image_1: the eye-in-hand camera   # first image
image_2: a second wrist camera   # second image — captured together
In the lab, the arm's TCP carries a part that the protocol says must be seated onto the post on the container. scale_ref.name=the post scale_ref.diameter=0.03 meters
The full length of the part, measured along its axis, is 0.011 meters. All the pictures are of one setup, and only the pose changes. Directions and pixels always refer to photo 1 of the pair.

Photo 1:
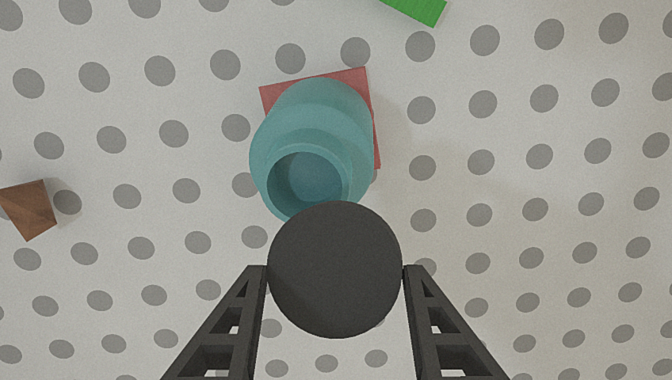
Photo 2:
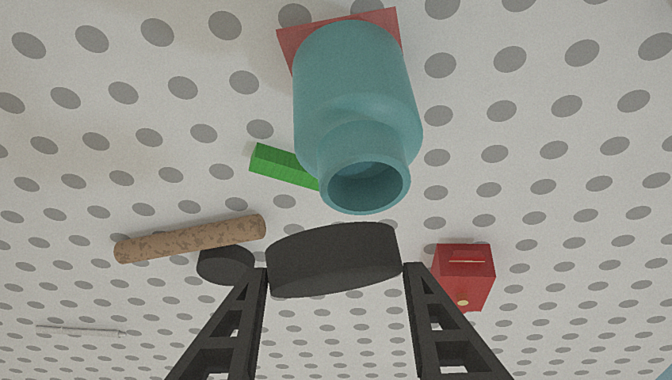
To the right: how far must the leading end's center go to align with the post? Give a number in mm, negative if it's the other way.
-14.2
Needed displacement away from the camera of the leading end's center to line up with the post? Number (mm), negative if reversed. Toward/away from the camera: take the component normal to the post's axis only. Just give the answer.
-8.4
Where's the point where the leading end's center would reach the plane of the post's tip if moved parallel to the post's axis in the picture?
x=343, y=217

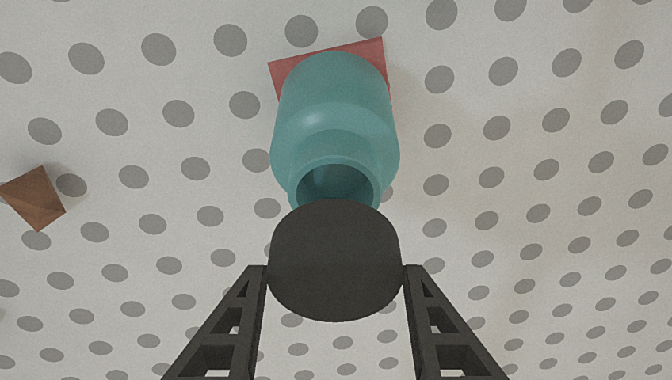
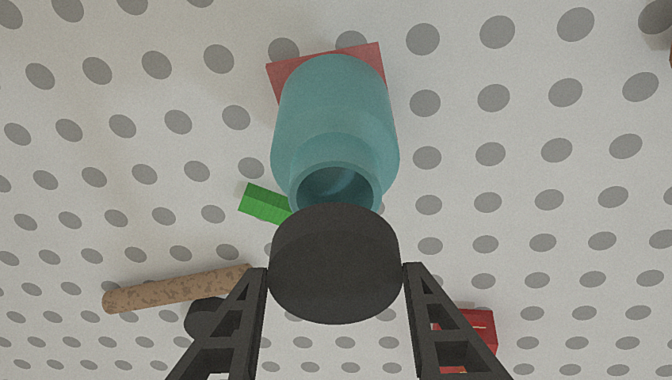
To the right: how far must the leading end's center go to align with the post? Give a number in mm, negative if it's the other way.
0.0
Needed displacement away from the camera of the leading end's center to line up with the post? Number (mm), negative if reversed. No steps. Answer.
0.0
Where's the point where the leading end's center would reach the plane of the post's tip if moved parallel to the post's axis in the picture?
x=334, y=196
